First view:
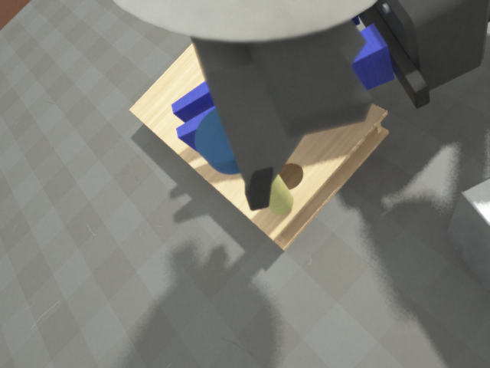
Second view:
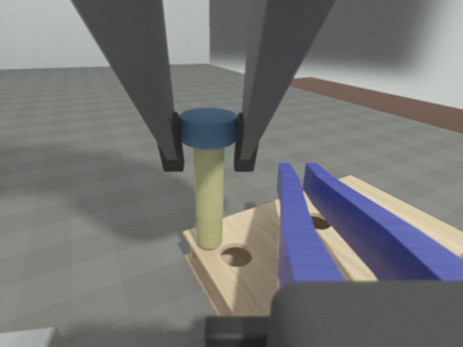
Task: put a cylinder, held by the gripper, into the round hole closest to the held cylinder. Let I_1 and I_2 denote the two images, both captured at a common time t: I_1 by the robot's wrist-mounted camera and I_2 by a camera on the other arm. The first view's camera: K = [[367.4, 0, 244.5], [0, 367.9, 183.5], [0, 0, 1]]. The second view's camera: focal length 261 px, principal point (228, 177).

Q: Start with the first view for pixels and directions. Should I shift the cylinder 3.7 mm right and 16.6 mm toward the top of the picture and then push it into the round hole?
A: Yes. It's already straight, so go ahead.
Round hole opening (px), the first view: (287, 175)
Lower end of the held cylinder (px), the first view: (280, 201)
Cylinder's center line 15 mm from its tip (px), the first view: (272, 191)
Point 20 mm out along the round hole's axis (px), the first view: (277, 158)
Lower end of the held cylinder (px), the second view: (209, 239)
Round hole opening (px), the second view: (236, 254)
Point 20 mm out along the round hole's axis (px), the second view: (238, 226)
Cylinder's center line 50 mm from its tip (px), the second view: (209, 161)
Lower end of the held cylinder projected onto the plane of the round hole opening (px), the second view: (209, 244)
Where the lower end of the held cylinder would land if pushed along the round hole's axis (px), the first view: (282, 204)
